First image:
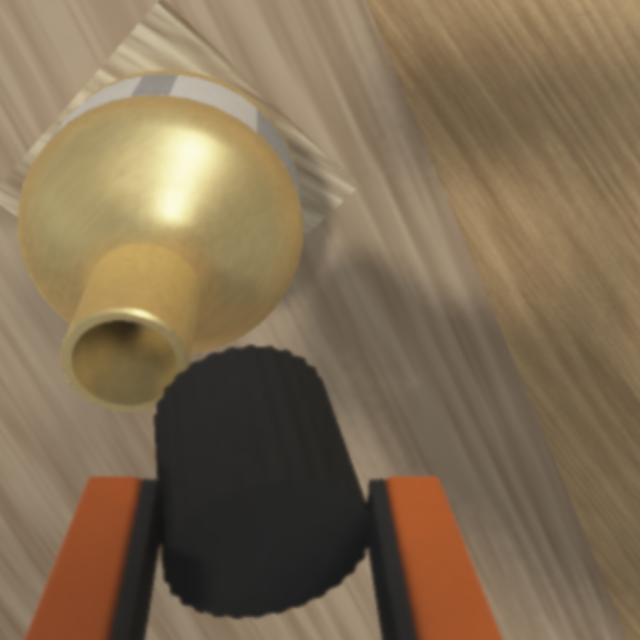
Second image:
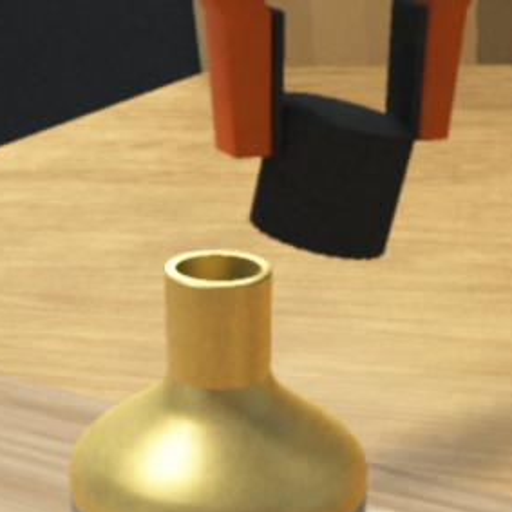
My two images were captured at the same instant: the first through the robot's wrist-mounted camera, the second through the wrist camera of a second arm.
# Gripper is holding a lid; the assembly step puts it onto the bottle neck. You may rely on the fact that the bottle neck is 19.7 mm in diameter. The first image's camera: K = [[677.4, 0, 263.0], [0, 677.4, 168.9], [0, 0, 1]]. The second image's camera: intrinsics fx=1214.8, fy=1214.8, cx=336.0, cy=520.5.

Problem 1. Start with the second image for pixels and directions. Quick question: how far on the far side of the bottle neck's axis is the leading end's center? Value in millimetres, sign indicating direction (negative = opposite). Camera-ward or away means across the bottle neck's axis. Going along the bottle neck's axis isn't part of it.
4
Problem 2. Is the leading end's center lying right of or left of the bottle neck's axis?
right
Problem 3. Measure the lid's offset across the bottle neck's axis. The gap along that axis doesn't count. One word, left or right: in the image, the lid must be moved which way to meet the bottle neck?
left
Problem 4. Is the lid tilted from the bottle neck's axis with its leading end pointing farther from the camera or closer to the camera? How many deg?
1° closer
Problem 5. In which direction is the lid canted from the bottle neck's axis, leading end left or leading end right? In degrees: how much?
12° left
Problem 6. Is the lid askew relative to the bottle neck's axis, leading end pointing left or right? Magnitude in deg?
12° left
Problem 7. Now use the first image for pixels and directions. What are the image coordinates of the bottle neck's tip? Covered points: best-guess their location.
[124, 364]
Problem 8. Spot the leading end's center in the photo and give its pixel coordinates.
[241, 412]
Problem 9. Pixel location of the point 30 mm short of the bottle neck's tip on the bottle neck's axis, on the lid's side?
[73, 539]
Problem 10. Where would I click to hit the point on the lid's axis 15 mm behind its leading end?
[259, 501]
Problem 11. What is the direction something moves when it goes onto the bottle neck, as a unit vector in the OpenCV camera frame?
[0.00, -0.39, 0.92]
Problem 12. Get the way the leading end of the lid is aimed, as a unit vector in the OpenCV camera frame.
[-0.18, -0.46, 0.87]
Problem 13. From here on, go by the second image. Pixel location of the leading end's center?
[317, 234]
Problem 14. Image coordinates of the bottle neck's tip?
[218, 267]
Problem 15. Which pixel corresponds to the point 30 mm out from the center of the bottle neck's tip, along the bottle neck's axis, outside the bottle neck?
[217, 97]
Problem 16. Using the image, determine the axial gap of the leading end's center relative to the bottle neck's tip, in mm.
5
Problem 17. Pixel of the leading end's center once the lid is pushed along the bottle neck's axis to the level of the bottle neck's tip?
[316, 262]
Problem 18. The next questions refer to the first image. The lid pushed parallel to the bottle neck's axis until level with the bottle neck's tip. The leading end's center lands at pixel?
[242, 387]
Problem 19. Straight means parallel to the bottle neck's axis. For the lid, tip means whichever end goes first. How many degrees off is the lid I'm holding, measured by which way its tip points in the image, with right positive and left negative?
-11°
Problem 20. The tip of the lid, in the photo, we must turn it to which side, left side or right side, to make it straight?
right
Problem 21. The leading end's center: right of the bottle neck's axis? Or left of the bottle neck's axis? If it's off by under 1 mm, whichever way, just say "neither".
right
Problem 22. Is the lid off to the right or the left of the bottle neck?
It's off to the right.
